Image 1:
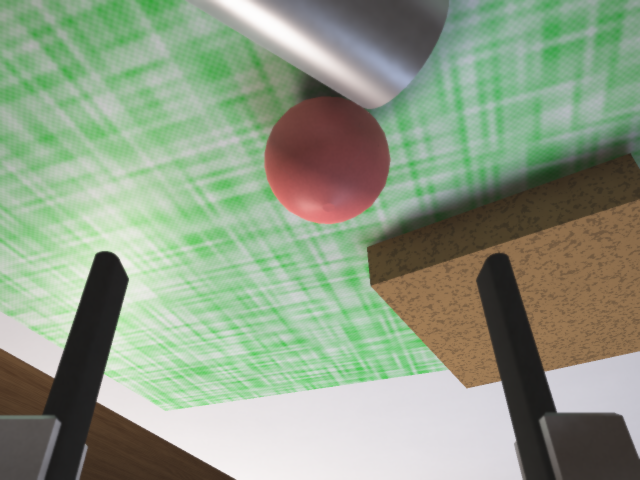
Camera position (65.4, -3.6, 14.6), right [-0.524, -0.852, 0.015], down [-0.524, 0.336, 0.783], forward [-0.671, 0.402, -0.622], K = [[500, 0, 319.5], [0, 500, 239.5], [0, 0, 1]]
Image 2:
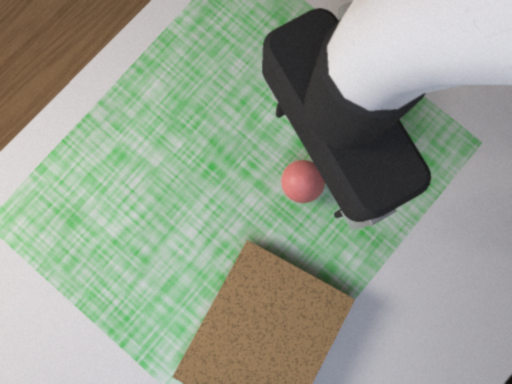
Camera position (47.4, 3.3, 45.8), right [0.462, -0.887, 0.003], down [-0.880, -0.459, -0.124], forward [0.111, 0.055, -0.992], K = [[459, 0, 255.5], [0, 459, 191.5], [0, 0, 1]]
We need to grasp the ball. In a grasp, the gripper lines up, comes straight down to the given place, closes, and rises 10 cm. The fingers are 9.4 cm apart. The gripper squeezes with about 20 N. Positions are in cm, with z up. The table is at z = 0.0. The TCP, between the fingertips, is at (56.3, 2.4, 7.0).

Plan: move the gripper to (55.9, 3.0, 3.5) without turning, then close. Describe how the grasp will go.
It slips out of the fingers as they lift.
